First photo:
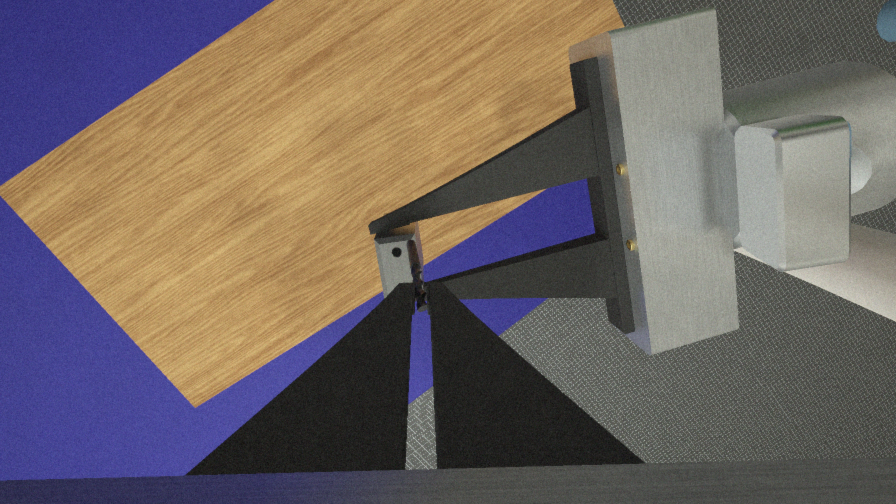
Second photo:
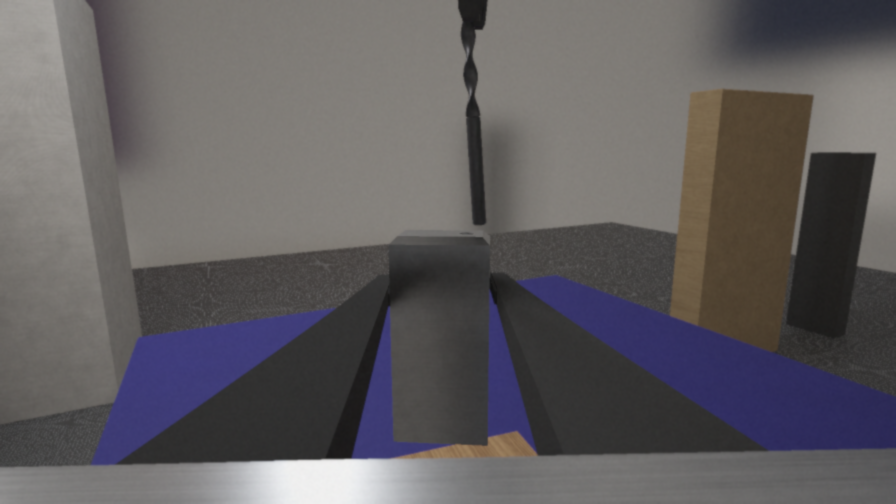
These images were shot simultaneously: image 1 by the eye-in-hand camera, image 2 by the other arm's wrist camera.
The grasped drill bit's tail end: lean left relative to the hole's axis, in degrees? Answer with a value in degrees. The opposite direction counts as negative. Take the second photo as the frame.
4

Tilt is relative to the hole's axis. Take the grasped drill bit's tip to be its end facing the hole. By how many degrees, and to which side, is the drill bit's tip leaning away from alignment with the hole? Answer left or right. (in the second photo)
4 degrees, right

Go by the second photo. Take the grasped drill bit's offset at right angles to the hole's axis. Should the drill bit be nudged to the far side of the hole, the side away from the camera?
Yes

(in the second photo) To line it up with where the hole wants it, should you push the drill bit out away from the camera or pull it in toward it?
Push out

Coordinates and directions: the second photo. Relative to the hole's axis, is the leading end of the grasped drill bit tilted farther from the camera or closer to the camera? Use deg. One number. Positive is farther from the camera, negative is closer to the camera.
4

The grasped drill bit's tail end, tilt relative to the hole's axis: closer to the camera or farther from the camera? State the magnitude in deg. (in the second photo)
Closer, 4°
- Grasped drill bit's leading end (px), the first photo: (411, 243)
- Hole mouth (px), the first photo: (396, 252)
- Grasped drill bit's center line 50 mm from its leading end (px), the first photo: (420, 292)
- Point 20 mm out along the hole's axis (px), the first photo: (394, 266)
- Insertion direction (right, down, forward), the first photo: [-0.05, -0.26, 0.96]
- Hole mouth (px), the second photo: (467, 233)
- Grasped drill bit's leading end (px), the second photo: (479, 224)
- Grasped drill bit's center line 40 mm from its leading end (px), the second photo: (470, 65)
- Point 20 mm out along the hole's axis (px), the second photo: (467, 161)
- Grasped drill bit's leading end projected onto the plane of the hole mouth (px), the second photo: (479, 236)
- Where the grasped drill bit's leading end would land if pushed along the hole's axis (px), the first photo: (411, 241)

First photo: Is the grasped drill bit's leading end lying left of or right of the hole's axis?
Right
